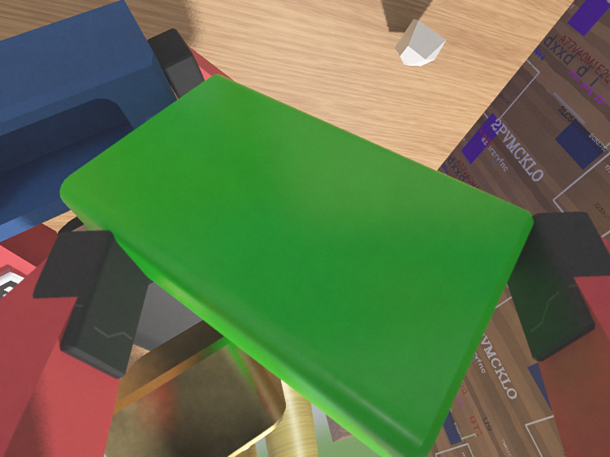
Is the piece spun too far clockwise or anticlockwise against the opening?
clockwise
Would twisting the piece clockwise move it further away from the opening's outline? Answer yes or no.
Yes
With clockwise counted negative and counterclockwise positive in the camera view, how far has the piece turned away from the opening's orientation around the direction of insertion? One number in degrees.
-3.7°
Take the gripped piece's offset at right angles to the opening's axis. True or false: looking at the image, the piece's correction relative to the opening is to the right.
False
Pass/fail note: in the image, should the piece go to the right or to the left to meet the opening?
To the left
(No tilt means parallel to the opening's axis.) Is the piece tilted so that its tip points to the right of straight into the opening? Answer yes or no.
no
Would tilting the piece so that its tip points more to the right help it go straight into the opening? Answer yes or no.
yes
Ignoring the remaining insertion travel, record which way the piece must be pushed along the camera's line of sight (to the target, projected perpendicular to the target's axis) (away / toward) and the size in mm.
Away, 8 mm
